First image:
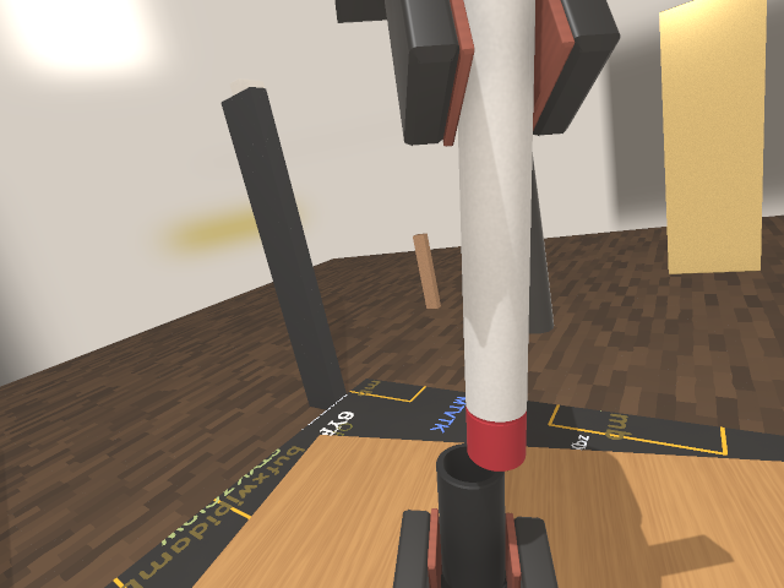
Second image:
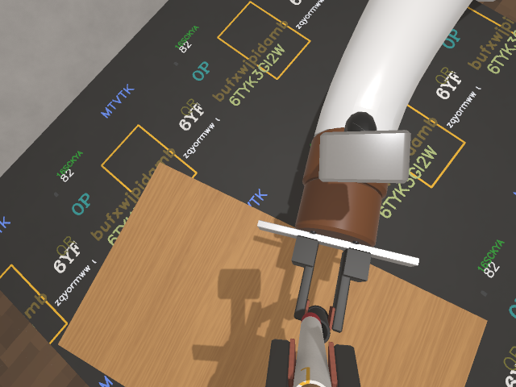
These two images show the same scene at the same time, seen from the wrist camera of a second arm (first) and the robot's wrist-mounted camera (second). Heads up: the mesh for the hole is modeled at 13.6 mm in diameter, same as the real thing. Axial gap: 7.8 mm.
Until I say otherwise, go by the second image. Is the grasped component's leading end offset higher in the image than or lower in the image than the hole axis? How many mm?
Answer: higher, 8 mm
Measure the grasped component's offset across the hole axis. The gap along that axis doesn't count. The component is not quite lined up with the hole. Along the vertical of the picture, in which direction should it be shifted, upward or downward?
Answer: Downward
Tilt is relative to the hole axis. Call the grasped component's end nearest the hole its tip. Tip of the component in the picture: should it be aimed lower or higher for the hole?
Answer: higher
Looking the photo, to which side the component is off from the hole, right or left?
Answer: Left
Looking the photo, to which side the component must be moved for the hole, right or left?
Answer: Right
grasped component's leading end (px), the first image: (496, 454)
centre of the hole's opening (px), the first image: (469, 463)
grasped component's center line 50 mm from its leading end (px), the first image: (495, 240)
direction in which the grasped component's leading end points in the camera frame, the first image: [0.08, 0.95, 0.29]
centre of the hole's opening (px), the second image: (317, 331)
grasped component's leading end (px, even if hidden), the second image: (311, 322)
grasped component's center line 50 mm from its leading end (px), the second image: (311, 347)
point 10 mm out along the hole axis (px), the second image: (318, 336)
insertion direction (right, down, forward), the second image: [0.19, 0.19, 0.96]
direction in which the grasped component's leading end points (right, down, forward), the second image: [0.19, 0.22, 0.96]
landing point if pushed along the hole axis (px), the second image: (311, 319)
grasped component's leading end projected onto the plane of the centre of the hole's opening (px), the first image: (496, 482)
